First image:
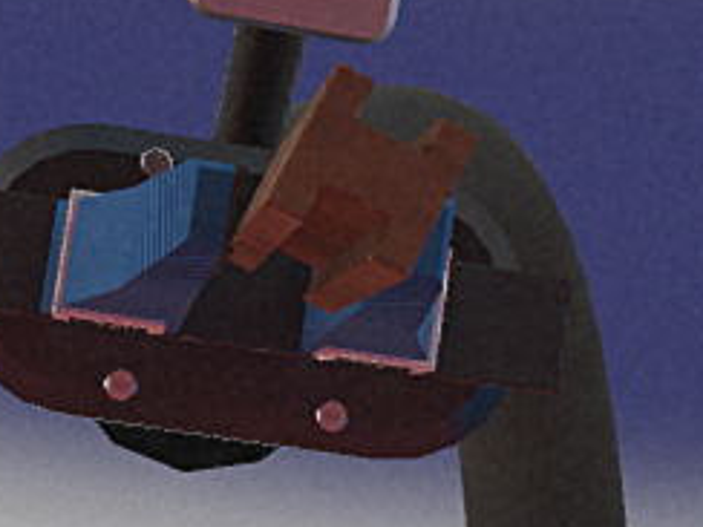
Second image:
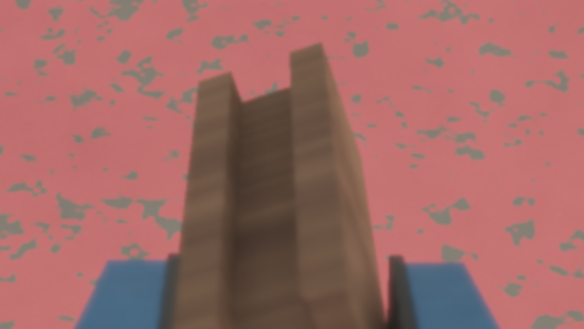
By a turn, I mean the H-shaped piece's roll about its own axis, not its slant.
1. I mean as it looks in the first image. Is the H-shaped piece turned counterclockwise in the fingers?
No

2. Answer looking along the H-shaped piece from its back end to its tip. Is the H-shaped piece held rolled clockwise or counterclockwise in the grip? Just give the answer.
Counterclockwise
